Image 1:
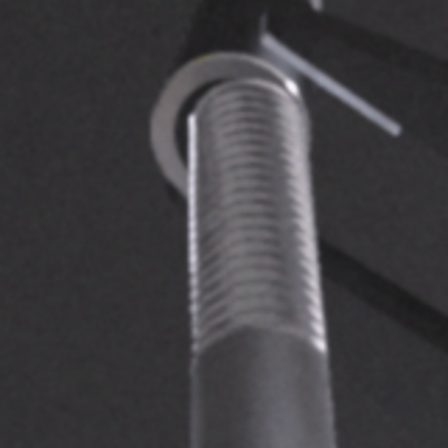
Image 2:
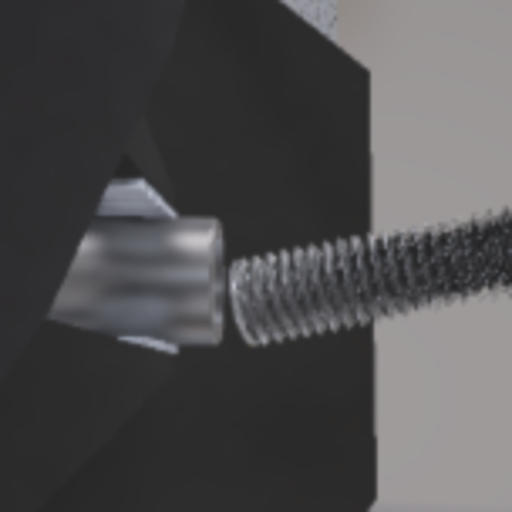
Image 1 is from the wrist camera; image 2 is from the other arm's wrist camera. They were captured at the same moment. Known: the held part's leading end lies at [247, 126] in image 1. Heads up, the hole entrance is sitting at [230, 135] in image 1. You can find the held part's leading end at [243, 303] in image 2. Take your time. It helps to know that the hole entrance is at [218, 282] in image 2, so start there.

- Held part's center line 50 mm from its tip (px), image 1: [259, 369]
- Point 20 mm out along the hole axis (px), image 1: [219, 182]
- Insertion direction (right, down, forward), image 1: [0.03, -0.54, 0.84]
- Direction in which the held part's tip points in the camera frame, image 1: [-0.06, -0.75, 0.66]
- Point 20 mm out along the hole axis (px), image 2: [330, 284]
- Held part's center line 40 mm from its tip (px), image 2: [466, 260]
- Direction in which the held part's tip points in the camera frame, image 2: [-0.97, 0.17, 0.16]
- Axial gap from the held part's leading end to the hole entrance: 4.5 mm
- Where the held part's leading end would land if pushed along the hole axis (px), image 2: [217, 303]
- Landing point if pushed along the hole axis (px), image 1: [249, 116]

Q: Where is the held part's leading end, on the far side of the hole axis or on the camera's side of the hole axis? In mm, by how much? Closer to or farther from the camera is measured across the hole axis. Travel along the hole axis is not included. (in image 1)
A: Camera's side, 3.3 mm

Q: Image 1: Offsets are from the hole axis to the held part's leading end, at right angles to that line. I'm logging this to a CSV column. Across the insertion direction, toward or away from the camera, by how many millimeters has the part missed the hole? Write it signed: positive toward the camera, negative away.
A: 3.3

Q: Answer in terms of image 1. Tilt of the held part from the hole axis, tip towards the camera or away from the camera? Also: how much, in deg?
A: Towards, 14 degrees

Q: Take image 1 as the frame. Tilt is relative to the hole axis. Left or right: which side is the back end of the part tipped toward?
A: Right

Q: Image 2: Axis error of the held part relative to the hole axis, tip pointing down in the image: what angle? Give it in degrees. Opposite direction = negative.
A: 12

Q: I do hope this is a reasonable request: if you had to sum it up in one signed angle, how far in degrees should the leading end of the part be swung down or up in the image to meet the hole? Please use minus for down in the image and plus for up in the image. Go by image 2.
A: +12°

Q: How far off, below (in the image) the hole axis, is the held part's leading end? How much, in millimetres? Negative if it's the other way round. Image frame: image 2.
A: 3.7
